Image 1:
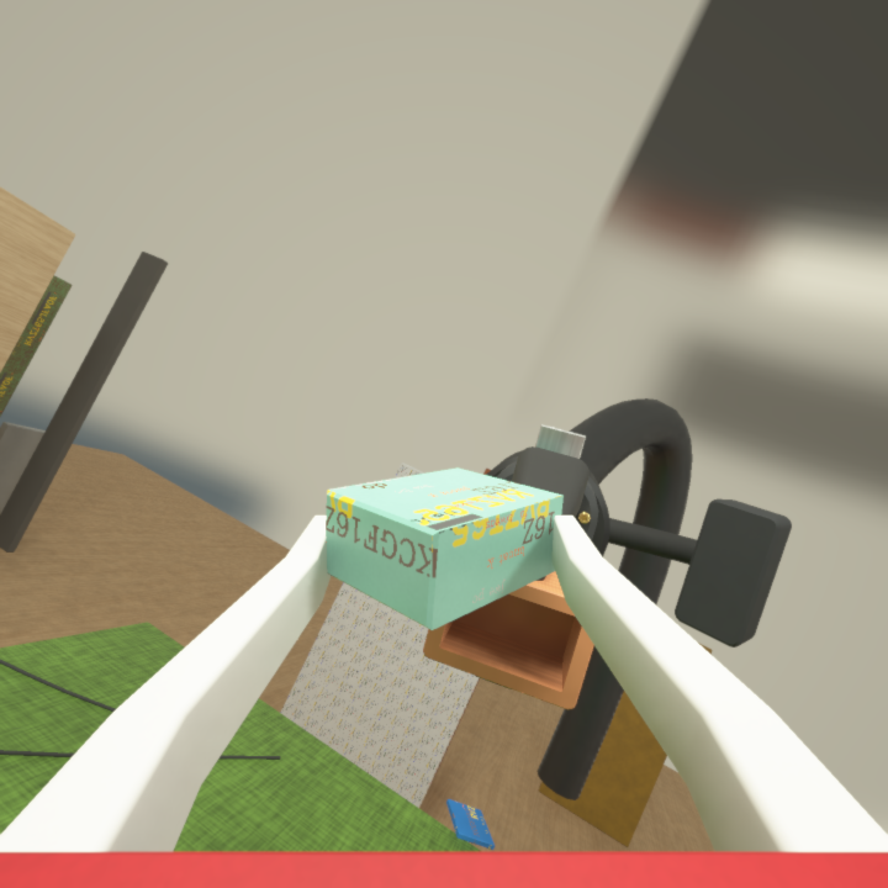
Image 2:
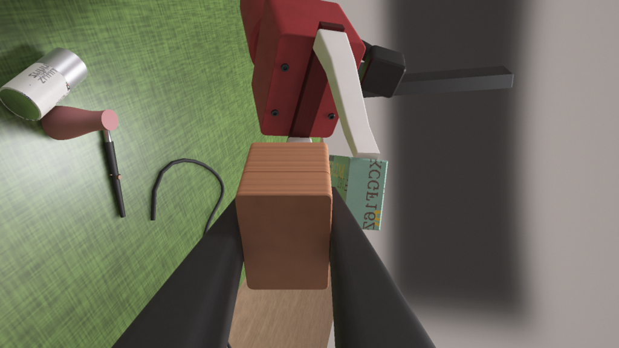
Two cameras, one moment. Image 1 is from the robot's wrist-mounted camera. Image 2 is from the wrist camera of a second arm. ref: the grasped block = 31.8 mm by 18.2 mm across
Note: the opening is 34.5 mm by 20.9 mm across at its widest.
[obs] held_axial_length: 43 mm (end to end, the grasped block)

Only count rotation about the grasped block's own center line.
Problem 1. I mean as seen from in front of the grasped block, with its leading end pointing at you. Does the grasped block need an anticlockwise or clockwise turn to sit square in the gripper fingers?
Clockwise
